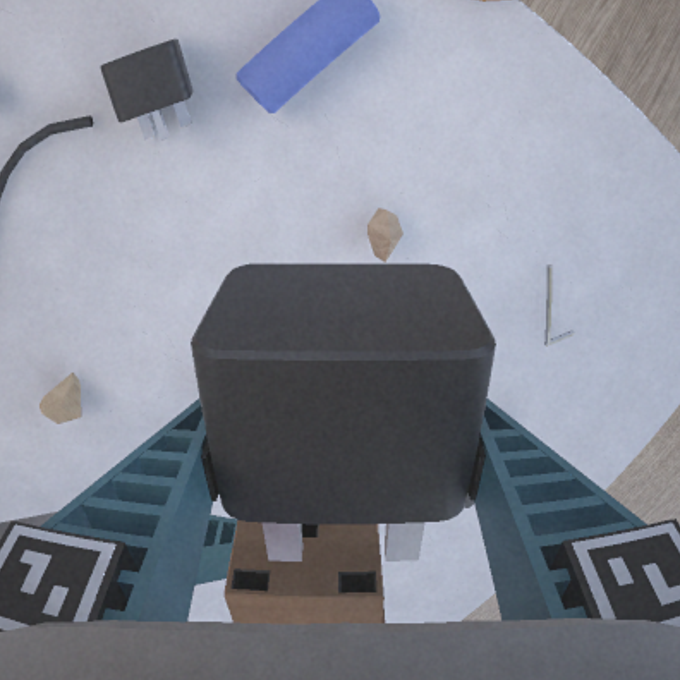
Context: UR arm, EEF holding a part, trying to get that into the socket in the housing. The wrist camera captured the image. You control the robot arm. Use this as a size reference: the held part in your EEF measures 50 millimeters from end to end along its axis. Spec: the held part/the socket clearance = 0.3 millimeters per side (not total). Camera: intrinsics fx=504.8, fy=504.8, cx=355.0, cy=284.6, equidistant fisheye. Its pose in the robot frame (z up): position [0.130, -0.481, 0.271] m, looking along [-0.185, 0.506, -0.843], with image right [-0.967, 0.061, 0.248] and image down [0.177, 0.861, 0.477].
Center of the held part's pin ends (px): (343,519)
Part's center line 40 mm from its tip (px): (343,354)
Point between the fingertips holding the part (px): (343,417)
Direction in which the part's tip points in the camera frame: [-0.01, 0.92, 0.39]
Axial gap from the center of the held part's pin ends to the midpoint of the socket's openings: 10 mm
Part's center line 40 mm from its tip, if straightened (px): (342,354)
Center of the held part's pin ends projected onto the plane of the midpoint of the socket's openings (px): (343,547)
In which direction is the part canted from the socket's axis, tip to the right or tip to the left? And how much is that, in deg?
Left, 0.1°
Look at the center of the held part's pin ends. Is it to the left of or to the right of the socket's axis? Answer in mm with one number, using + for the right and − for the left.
8
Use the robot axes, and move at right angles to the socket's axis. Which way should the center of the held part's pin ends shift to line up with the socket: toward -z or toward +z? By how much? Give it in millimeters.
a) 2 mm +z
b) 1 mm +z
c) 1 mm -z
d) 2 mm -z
d
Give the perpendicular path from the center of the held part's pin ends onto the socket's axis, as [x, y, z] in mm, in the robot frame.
[8.0, -0.6, -2.0]
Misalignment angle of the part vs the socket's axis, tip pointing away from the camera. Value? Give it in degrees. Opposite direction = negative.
0.1
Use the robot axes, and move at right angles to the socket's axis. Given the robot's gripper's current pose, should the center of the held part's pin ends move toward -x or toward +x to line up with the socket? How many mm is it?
+x, 8 mm
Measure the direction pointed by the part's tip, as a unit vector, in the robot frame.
[0.10, 0.99, 0.11]
